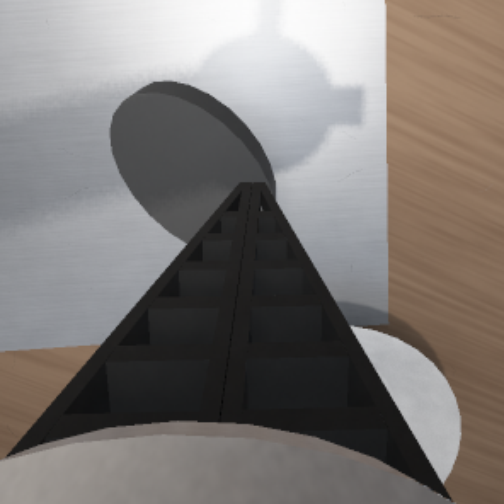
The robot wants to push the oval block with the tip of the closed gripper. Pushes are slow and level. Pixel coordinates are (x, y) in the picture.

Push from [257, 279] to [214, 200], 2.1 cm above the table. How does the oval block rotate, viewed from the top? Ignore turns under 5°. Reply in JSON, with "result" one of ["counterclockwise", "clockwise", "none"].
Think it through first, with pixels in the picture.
In the picture, it goes mostly up.
The center of mass is at [200, 167]. Projected to the push's height, it's at [197, 173].
The push's line passes through the center of mass.
Pushing up, through the center of mass, slides it with almost no turn.
Answer: {"result": "none"}
